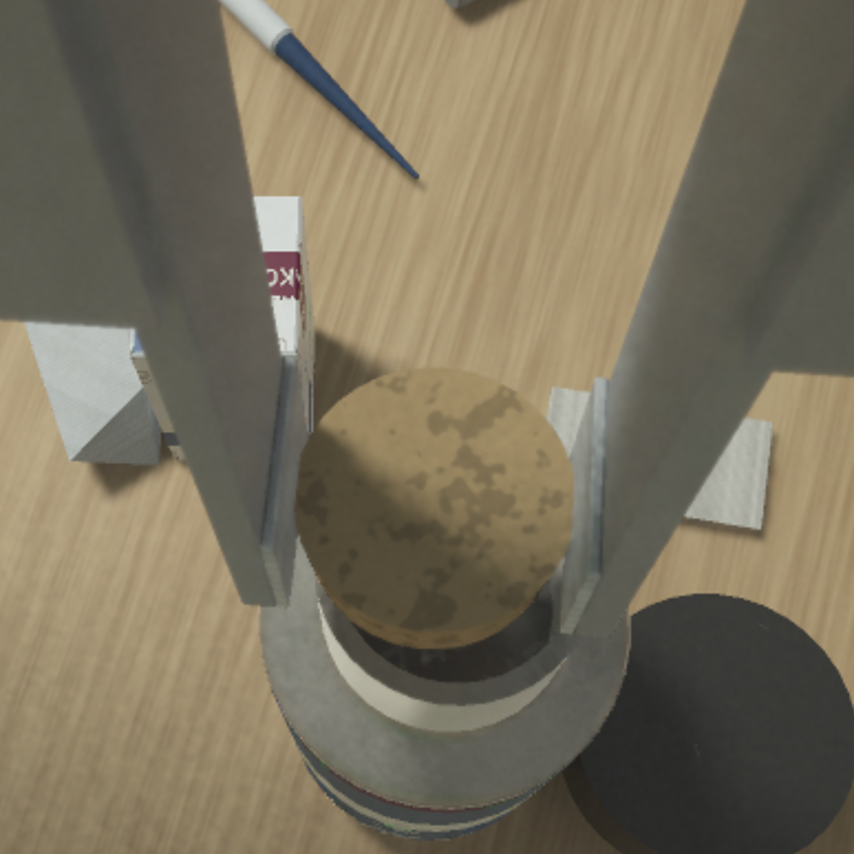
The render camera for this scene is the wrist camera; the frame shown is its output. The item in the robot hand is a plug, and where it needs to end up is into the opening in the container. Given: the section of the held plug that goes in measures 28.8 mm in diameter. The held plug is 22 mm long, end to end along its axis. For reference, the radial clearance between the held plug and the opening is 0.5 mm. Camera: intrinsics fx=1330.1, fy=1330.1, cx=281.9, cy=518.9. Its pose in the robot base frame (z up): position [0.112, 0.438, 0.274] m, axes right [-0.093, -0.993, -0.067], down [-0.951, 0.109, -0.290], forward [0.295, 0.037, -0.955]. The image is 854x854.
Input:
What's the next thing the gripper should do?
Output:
Tilt the plug's top 2° towards the camera, pivoting on its leading end. Shift the plug 0.0034 m right. Then push it straight in.

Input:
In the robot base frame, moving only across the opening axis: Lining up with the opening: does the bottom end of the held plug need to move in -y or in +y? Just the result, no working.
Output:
-y

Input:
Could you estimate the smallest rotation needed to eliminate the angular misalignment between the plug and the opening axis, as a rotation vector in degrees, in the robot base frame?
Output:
[0, -3, 0]

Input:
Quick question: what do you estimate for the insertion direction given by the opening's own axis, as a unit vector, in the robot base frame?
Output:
[0.00, 0.00, -1.00]

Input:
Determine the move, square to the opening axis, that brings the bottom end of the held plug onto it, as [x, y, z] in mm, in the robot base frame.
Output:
[-0.8, -3.3, 0.0]
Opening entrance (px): [454, 565]
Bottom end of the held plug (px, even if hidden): [428, 557]
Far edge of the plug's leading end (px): [444, 471]
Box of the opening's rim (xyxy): [337, 454, 574, 682]
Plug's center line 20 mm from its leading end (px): [432, 501]
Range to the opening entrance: 16.8 cm
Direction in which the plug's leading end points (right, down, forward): [0.08, 0.33, 0.94]
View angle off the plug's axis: 18°
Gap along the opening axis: 0.0026 m
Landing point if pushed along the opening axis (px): [427, 562]
